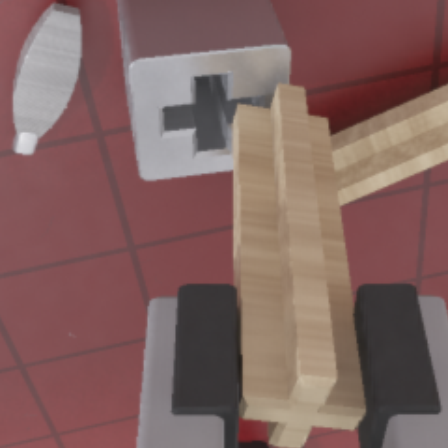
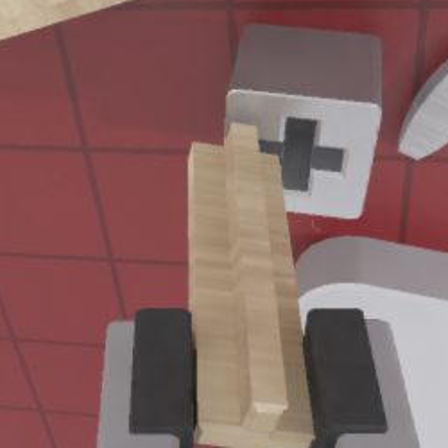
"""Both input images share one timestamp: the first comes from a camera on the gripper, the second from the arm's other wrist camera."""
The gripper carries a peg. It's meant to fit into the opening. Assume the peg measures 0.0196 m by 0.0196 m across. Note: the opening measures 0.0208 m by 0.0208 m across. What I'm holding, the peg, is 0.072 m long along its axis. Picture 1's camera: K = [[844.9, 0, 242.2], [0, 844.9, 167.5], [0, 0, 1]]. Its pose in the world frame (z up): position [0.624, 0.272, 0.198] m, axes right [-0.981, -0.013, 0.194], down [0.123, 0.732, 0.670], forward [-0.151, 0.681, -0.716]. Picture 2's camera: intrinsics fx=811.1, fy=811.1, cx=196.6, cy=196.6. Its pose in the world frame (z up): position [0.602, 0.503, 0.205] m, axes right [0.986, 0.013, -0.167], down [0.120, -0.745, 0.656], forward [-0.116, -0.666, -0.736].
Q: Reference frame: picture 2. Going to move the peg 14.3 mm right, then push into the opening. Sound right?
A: No. Swing the peg's tail end 10.4° left, pivoting on its tip. Turn it 11.7° counterclockwise, as seen from its tail end. Then make that move, and slide it straight in.
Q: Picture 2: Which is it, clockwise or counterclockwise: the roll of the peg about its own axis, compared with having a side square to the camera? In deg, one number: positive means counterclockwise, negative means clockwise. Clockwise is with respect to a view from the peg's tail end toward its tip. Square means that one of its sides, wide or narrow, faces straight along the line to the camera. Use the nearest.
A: -17.3
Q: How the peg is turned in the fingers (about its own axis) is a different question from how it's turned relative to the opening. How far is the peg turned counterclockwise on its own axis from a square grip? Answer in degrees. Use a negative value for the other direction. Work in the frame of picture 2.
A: -11.7
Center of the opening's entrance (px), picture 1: (212, 117)
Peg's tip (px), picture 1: (279, 118)
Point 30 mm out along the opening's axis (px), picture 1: (239, 216)
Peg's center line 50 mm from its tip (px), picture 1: (293, 301)
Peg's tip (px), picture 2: (232, 155)
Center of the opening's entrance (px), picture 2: (296, 158)
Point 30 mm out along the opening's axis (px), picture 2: (285, 252)
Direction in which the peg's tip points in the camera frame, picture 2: [-0.01, -0.67, 0.74]
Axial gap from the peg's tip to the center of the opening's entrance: 2.3 mm
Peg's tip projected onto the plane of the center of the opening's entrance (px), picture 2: (234, 149)
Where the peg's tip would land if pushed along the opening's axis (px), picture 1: (277, 111)
